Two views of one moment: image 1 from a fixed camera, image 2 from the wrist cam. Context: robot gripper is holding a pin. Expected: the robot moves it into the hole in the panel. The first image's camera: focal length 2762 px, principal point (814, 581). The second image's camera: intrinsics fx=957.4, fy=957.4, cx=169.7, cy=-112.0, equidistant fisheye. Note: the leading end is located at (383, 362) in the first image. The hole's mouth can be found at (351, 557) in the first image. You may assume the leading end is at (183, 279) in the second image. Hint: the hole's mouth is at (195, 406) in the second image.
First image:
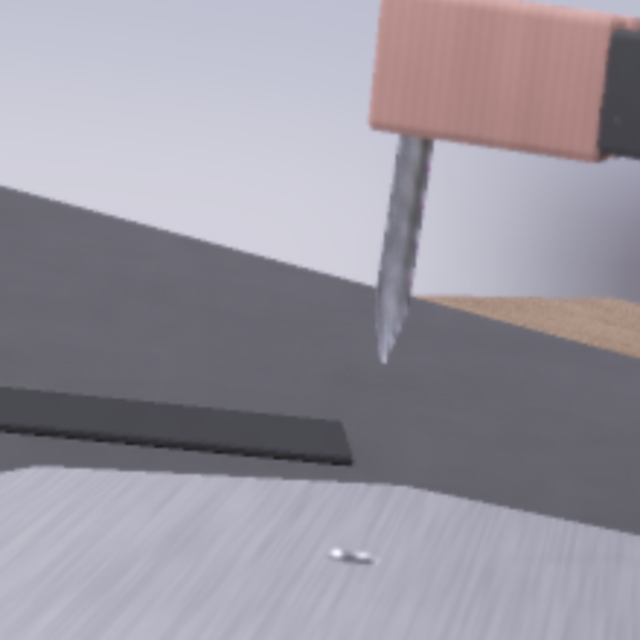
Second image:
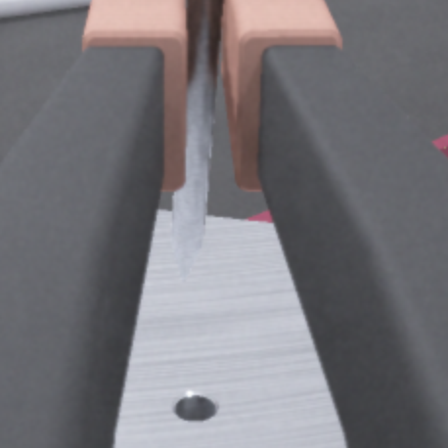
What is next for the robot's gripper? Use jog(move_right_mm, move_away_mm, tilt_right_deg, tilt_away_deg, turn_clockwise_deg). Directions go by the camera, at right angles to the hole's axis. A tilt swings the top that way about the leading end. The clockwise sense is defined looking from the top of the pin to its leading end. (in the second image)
jog(1.9, 1.8, -3, 1, 0)
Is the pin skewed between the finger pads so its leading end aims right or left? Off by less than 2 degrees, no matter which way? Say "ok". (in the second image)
Left
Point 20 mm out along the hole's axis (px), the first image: (368, 402)
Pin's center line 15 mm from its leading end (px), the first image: (401, 242)
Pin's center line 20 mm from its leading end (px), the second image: (193, 154)
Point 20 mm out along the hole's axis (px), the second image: (197, 304)
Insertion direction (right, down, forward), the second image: [0.00, 0.98, 0.21]
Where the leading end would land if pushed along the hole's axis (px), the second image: (182, 413)
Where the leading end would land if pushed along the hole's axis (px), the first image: (361, 561)
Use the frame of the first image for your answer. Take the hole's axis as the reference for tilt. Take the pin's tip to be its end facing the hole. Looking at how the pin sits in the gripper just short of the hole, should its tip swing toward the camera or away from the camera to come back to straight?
Its tip should swing 2.8° away from the camera.
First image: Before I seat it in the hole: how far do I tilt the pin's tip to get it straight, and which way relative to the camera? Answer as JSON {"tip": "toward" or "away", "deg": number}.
{"tip": "away", "deg": 2.8}
